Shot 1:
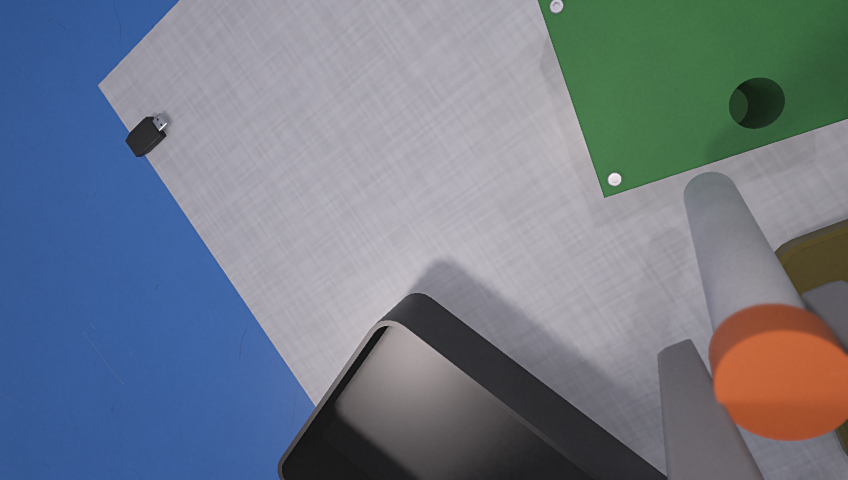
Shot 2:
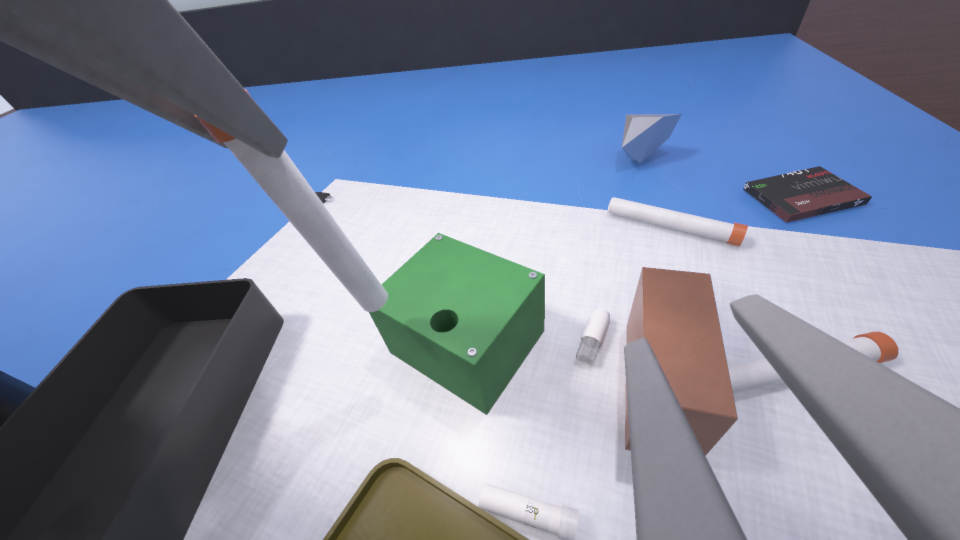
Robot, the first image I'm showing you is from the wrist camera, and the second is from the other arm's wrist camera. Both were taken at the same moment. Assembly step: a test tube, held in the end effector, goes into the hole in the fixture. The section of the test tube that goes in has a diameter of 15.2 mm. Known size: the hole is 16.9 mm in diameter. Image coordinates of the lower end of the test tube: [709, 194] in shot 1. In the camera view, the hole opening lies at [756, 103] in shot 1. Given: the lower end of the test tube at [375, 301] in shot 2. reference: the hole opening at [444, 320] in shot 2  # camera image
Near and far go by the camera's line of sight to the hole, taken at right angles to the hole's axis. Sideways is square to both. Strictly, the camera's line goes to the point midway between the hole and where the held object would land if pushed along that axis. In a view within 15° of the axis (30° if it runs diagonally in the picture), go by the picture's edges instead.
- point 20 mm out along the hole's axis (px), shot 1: [773, 100]
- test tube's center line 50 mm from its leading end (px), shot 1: [730, 248]
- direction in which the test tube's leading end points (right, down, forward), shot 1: [0.34, -0.32, 0.88]
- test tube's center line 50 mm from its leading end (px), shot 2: [323, 234]
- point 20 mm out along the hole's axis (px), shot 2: [437, 298]
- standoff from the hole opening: 24.2 mm
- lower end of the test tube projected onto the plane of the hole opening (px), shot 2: [388, 328]
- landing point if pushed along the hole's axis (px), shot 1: [696, 187]

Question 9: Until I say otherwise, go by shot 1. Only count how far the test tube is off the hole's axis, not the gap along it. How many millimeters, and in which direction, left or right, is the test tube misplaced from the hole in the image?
16.1 mm, left

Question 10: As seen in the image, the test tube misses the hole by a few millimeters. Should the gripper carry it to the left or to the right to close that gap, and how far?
To the right, 16.1 mm

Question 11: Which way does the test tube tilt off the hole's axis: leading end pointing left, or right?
right

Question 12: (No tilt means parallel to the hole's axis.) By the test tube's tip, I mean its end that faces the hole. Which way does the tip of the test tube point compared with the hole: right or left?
Right

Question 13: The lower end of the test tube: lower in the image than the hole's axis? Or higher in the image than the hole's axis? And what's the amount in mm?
lower, 28.6 mm

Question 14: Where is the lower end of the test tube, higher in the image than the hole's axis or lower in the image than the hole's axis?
lower

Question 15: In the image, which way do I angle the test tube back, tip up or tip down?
Tip down

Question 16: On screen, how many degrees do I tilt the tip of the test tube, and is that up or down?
8°, down

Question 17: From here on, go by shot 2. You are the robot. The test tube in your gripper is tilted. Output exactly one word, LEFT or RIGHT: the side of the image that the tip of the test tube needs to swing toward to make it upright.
LEFT

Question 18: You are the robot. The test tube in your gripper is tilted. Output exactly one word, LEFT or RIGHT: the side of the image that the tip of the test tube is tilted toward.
RIGHT
